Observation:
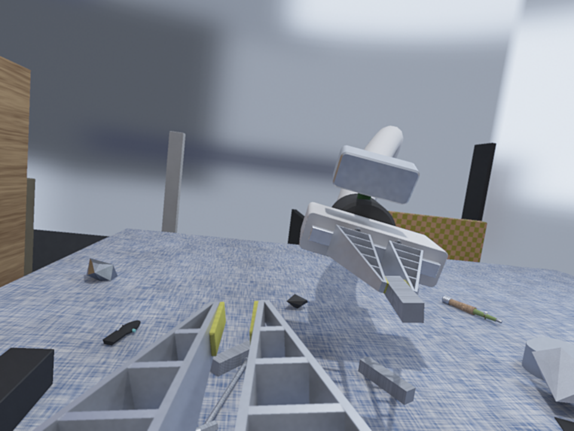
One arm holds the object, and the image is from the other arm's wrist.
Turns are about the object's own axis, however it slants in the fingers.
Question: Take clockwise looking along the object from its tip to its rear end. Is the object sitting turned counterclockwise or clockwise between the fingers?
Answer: counterclockwise
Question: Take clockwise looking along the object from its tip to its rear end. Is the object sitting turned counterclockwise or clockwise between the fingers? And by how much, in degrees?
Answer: 18° counterclockwise
